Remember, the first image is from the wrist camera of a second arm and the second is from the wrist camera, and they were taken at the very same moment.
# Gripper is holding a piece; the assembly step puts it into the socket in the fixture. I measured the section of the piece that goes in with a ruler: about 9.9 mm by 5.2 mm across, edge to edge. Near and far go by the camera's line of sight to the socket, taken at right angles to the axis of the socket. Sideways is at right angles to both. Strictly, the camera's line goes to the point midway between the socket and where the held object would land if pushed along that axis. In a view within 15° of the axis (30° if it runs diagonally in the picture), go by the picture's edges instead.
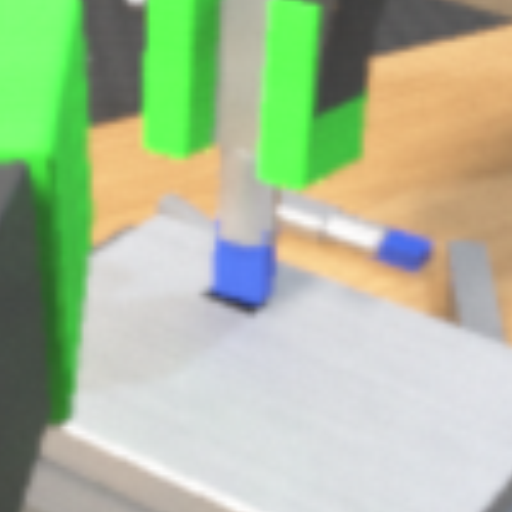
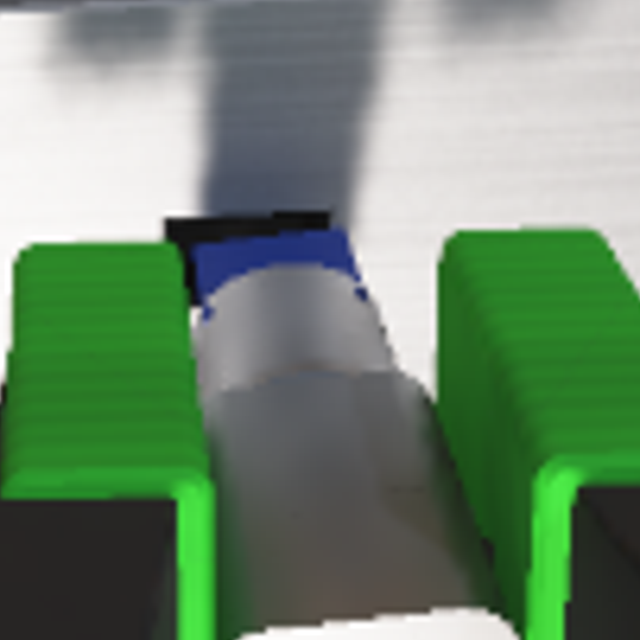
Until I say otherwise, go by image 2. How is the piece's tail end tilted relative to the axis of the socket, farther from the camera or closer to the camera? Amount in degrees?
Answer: 6° closer
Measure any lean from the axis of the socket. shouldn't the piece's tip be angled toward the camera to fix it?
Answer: yes
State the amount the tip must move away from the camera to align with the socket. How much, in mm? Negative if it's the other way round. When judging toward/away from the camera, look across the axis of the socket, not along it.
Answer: -1
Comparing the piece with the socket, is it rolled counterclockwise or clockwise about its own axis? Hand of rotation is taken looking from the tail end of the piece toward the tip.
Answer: Counterclockwise
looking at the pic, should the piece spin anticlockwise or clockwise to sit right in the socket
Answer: clockwise
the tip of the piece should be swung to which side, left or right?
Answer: left
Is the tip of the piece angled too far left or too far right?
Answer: Too far right
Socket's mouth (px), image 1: (235,298)
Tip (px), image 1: (242,292)
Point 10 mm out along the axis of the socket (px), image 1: (239,249)
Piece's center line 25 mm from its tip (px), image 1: (251,160)
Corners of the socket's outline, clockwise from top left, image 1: (203,294), (219,283), (267,301), (251,314)
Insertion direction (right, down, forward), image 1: [-0.08, 0.89, 0.45]
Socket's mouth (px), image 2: (246,260)
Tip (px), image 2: (272,272)
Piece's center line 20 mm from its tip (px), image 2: (299,388)
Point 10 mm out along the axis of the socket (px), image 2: (269,326)
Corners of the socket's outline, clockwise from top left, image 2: (169,226), (322,217), (320,293), (170,302)
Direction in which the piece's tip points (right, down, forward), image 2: [-0.02, -0.43, 0.90]
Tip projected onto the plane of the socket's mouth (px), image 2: (268,260)
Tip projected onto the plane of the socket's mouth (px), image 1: (241,301)
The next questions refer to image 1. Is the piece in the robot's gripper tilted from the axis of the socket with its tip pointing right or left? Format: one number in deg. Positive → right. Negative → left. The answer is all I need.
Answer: +2
